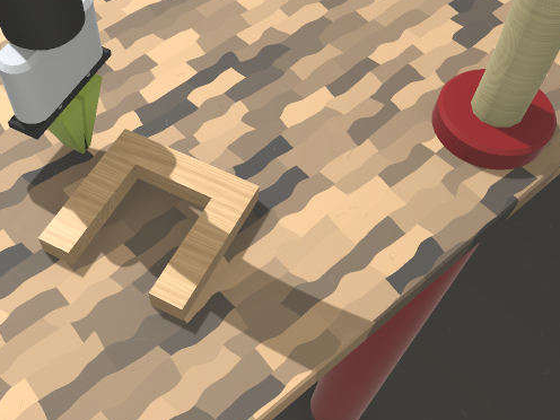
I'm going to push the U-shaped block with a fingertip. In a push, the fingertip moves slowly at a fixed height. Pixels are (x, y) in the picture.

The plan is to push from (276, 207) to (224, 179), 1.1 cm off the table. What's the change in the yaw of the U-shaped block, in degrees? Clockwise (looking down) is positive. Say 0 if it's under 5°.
-15
